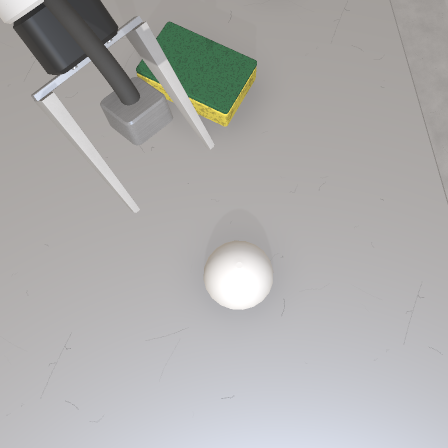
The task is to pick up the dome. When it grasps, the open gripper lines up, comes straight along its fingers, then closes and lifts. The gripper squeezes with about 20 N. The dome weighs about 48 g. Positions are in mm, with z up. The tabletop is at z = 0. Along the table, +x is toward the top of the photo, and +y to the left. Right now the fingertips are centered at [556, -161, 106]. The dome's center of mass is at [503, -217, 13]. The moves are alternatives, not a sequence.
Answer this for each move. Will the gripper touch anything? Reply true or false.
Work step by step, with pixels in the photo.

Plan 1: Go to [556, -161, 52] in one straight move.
Path of the gripper's tip: [174, 178] to [178, 203]
Height above the table: 106 mm to 52 mm
Nothing is in the way.
Answer: false

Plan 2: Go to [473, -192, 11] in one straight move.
Path of the gripper's tip: [174, 178] to [211, 303]
Height above the table: 106 mm to 11 mm
After 104 mm, a finger hits the dome at [234, 249].
Answer: true

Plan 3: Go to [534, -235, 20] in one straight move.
Path of the gripper's tip: [174, 178] to [257, 238]
Height above the table: 106 mm to 20 mm
After 106 mm, a finger hits the dome at [218, 260].
Answer: true

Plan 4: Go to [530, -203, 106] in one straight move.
Path of the gripper's tip: [174, 178] to [224, 207]
Height above the table: 106 mm to 106 mm
Nothing is in the way.
Answer: false

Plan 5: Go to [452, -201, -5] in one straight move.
Path of the gripper's tip: [174, 178] to [221, 328]
Height above the table: 106 mm to -5 mm
After 104 mm, a finger hits the dome at [237, 251].
Answer: true
